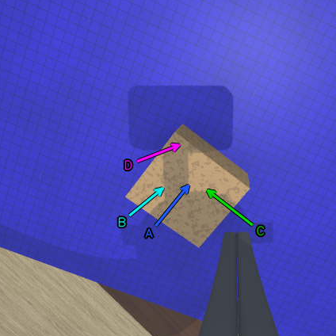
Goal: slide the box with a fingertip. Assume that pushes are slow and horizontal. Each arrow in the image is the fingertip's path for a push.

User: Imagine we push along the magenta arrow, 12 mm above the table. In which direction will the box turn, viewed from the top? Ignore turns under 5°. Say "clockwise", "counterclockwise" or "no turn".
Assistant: clockwise
